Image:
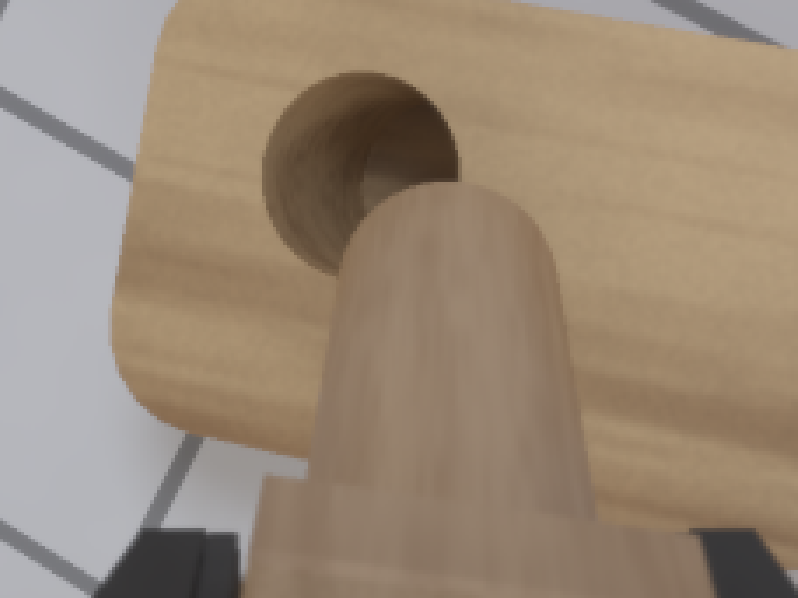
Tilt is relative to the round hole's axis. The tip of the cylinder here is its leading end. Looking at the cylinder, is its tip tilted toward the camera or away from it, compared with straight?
away

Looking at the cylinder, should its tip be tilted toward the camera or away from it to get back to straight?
toward

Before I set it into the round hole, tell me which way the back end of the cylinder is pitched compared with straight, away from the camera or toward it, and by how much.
Toward the camera by 16°

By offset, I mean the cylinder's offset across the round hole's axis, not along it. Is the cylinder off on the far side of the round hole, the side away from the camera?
No

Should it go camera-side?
No.

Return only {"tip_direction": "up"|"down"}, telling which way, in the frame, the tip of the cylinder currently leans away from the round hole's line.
{"tip_direction": "up"}

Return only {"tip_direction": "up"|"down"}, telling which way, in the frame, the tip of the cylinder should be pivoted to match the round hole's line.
{"tip_direction": "down"}

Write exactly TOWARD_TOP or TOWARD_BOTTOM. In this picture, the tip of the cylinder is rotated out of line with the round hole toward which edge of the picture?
TOWARD_TOP

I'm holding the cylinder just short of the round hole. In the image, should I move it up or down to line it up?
up

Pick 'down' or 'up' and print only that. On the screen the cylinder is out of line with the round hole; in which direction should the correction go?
up

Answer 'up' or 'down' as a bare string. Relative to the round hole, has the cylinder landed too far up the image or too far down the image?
down
